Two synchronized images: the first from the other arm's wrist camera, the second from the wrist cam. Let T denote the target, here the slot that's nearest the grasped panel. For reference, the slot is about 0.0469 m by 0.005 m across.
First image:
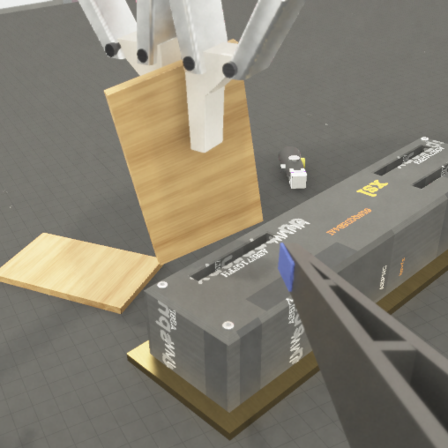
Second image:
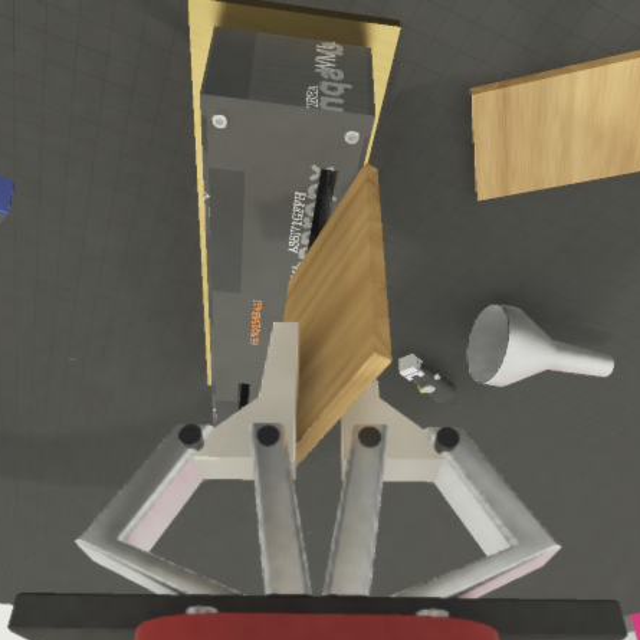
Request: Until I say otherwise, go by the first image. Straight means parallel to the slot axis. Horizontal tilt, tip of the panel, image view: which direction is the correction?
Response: Left

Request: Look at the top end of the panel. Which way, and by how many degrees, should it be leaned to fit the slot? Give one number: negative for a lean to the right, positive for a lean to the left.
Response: -7.7°

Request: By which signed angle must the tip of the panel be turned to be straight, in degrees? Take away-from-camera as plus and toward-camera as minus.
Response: -12.6°

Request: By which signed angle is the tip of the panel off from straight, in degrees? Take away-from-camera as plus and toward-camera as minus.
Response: +12.6°

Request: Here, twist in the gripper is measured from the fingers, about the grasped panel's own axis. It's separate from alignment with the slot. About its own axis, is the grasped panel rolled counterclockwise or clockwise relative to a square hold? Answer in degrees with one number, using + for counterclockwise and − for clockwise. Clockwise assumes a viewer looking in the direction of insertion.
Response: -29.0

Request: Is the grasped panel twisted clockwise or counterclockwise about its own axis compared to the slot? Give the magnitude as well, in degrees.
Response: Clockwise, 21.6°

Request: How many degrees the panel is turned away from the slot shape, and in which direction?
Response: 21.6° clockwise

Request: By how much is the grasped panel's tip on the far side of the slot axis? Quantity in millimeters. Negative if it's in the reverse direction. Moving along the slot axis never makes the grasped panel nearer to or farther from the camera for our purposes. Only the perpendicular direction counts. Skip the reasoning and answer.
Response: -7.0

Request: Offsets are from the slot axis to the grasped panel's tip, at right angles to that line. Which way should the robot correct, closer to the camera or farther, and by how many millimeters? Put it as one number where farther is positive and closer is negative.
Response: +7.0 mm
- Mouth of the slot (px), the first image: (234, 254)
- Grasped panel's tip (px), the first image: (210, 240)
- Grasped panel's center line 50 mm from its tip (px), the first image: (187, 139)
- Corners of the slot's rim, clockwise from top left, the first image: (189, 275), (267, 231), (275, 235), (198, 280)
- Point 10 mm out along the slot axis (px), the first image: (234, 234)
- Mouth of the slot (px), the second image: (318, 229)
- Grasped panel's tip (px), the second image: (329, 228)
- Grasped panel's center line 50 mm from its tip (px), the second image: (324, 337)
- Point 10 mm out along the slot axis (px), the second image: (318, 251)
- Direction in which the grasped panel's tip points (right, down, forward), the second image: [0.04, -0.67, 0.74]
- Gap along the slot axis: 11.5 mm
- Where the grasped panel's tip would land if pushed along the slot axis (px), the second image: (330, 202)
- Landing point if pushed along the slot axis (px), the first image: (211, 264)

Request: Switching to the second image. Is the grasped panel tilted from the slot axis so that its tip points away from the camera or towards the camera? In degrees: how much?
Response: Away, 14.7°

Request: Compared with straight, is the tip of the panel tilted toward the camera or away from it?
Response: The tip is tilted 14.7° away from the camera.

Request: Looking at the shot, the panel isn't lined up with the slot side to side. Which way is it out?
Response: Right

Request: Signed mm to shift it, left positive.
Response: 3.4 mm
